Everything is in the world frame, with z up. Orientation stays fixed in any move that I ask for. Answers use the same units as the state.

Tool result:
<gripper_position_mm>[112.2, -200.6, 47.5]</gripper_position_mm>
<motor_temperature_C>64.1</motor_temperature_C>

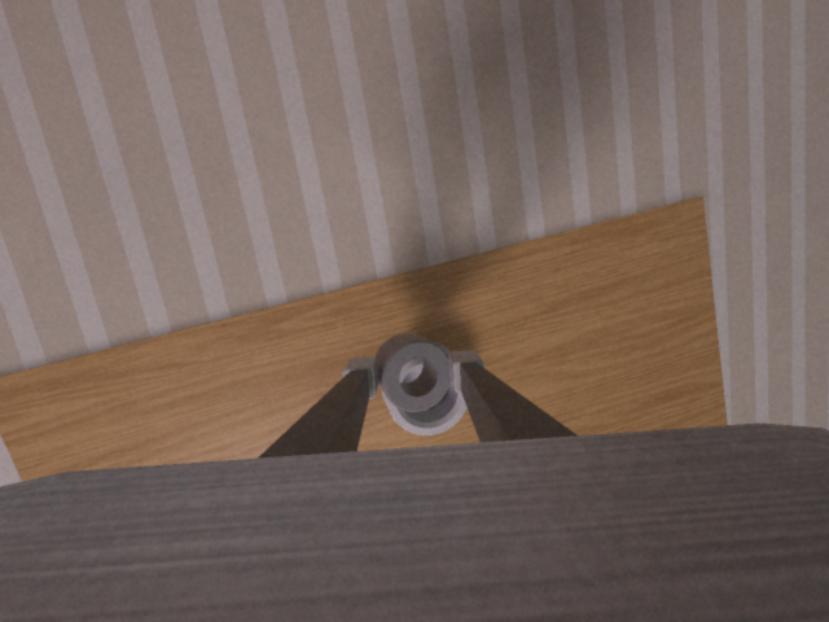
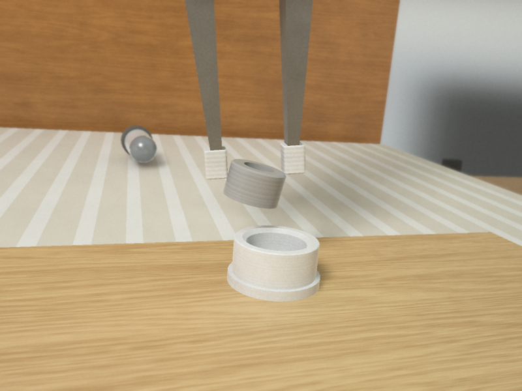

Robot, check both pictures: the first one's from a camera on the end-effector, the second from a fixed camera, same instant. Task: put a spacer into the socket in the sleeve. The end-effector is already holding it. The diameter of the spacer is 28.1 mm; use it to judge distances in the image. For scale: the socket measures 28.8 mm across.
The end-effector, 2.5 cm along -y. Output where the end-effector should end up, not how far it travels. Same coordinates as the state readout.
[112.2, -225.6, 47.5]

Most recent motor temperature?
64.1 C
